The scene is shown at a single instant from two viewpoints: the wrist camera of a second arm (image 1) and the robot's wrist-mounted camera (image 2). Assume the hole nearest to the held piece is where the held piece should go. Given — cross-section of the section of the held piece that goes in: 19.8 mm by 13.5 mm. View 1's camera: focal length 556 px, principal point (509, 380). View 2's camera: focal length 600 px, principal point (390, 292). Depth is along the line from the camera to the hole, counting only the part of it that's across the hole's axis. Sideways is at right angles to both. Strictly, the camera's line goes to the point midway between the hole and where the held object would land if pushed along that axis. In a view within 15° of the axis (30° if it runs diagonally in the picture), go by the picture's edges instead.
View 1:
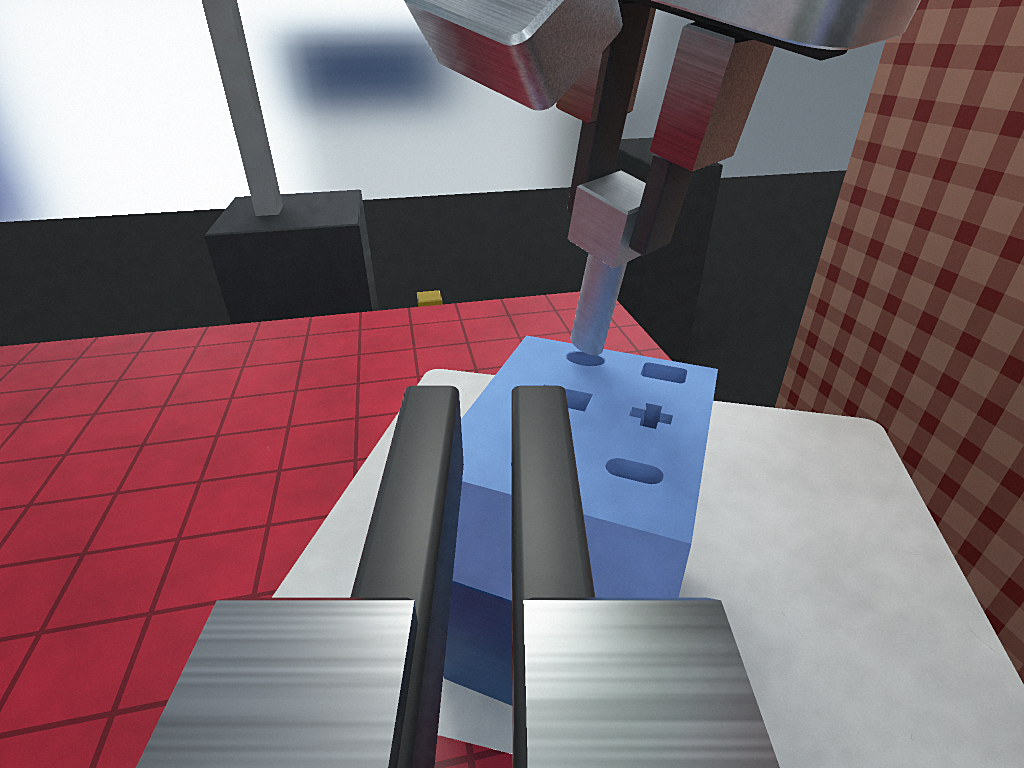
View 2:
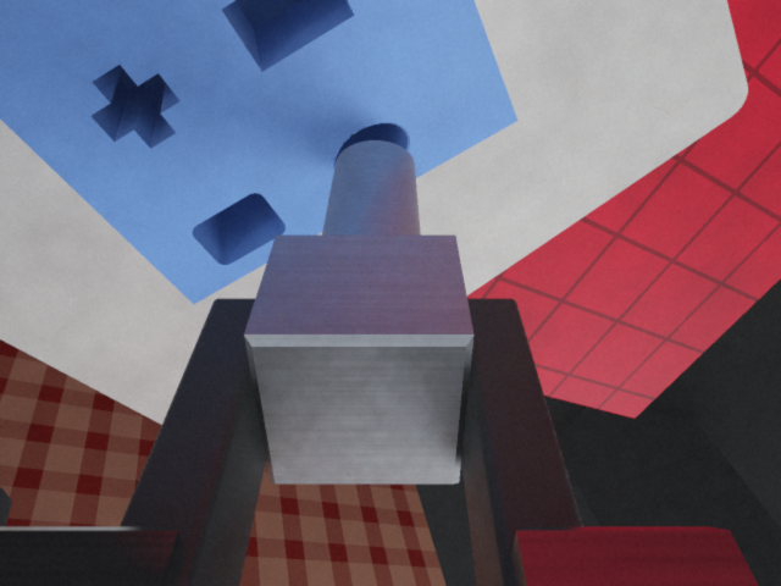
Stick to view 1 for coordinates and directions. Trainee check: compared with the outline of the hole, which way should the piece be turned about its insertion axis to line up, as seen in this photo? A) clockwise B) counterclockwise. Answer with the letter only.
B
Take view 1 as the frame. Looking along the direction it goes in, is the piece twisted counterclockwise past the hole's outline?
No.
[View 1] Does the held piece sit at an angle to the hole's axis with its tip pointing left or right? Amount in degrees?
left, 7°
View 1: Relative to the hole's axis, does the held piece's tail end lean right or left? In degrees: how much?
right, 7°
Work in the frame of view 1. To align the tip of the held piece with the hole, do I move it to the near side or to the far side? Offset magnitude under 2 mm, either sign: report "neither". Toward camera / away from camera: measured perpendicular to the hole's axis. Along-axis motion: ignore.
neither
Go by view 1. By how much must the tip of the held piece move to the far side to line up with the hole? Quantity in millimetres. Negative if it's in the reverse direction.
2
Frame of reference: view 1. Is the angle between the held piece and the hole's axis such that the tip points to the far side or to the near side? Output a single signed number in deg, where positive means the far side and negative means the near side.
12
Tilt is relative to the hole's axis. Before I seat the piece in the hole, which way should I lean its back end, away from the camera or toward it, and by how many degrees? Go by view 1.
Away from the camera, by 12 degrees.
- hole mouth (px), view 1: (585, 358)
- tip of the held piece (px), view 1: (586, 345)
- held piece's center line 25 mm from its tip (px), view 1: (595, 307)
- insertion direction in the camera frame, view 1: [0.01, 0.84, 0.54]
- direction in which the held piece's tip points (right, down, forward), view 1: [-0.09, 0.70, 0.71]
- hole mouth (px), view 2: (371, 153)
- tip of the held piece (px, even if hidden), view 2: (375, 164)
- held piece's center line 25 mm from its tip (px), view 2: (372, 210)
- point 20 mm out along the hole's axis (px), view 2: (389, 190)
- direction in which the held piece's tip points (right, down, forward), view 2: [0.00, -0.57, 0.82]
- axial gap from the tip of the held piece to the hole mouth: 9 mm
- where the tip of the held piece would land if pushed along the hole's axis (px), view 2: (368, 149)
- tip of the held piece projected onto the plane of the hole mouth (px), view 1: (585, 359)
